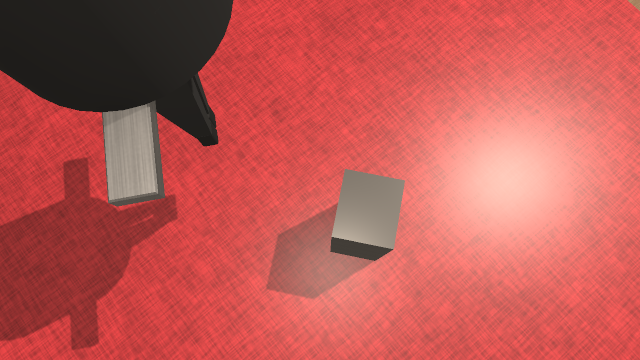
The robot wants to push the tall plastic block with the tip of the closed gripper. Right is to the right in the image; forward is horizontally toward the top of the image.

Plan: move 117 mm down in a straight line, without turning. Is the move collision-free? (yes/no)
no
